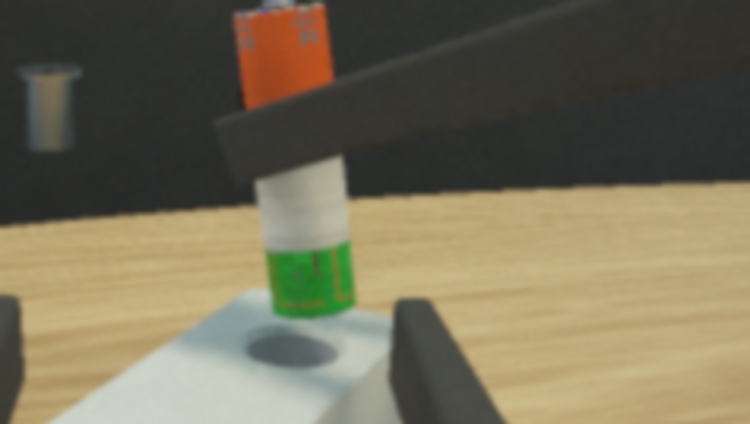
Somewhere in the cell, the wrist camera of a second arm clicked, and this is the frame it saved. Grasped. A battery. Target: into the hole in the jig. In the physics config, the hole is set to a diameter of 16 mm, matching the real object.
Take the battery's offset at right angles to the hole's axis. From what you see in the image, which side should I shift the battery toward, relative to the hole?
The left

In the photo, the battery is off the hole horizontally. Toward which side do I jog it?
The left side

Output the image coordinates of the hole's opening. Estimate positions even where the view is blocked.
[292, 345]

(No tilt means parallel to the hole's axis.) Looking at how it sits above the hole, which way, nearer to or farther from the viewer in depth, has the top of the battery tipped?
Away from the viewer

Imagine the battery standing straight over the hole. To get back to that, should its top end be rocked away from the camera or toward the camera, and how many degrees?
Toward the camera, 7 degrees.

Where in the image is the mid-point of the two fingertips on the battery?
[258, 140]

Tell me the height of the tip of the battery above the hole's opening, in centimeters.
0.76

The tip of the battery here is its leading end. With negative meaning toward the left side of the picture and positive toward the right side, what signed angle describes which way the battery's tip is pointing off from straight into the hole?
+9°

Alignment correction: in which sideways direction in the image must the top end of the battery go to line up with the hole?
Right

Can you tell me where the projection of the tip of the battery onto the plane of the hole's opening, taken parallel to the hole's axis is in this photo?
[312, 350]

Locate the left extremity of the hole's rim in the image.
[246, 342]

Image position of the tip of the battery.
[314, 308]

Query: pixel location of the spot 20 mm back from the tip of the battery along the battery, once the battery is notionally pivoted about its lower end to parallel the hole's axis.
[321, 193]
